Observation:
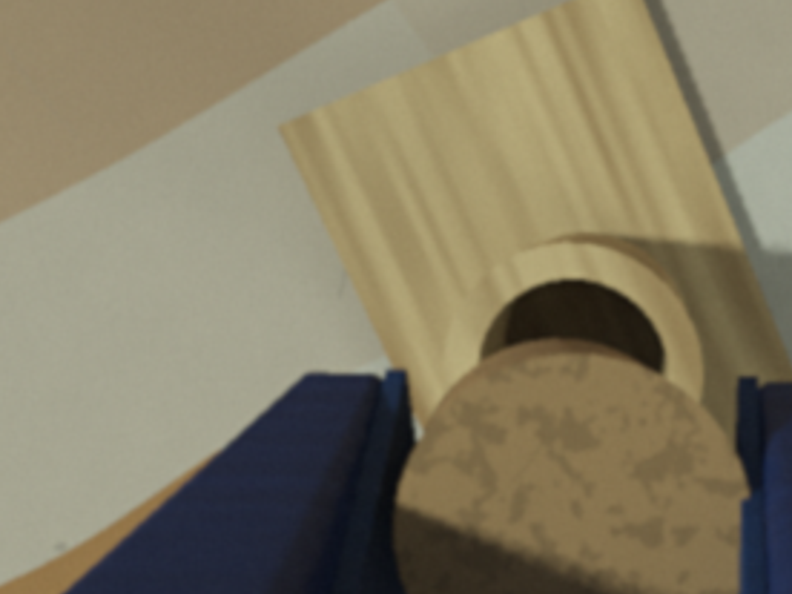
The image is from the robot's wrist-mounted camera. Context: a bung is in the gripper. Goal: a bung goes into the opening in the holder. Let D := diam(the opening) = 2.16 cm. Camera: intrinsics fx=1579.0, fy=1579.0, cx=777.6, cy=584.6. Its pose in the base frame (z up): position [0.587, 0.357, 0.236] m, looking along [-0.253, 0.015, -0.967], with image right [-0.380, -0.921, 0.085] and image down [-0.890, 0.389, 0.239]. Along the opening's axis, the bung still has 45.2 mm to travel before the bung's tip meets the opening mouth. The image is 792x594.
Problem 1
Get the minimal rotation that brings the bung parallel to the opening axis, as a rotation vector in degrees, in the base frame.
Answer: [-5, 2, 0]
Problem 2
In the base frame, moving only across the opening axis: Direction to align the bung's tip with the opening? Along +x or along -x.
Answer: +x
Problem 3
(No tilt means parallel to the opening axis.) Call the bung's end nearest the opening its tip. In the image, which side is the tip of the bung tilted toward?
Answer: Left
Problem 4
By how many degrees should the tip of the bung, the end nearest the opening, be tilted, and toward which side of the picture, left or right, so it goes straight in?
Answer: 6° to the right
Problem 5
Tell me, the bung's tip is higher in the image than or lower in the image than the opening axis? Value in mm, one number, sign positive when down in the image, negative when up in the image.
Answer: 1
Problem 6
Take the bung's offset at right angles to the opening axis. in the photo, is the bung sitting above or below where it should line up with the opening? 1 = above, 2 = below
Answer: 2
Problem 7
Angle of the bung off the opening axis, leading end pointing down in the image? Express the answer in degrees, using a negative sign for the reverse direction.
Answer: 0
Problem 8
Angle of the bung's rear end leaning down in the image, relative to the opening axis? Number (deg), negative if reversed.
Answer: 0
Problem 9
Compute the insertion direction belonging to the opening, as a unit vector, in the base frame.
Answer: [0.00, 0.00, -1.00]
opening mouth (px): (573, 374)
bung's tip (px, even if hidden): (550, 444)
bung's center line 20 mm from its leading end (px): (562, 484)
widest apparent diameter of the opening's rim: 193 px
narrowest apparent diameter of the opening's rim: 188 px
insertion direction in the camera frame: [-0.08, -0.24, 0.97]
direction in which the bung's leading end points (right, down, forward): [-0.18, -0.23, 0.96]
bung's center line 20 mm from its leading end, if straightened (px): (535, 486)
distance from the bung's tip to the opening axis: 1 mm
